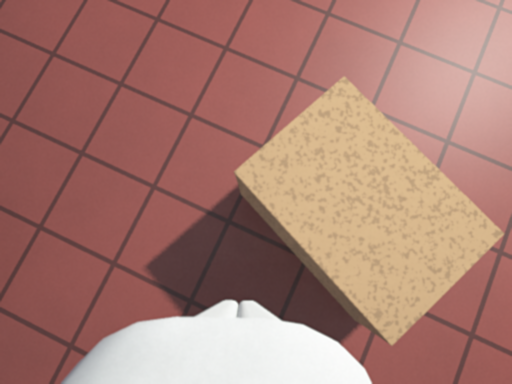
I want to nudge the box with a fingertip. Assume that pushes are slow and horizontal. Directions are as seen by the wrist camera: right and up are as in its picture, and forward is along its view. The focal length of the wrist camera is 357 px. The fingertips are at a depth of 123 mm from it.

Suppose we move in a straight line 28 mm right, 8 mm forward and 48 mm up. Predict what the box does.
It slides, and turns clockwise by about 30° (seen from above).

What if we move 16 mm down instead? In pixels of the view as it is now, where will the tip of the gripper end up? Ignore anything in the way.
(238, 362)

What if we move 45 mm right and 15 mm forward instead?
(355, 302)

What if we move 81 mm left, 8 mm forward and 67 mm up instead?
(19, 128)

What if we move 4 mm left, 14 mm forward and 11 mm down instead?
(230, 334)

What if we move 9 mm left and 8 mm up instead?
(213, 292)

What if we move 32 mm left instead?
(145, 317)
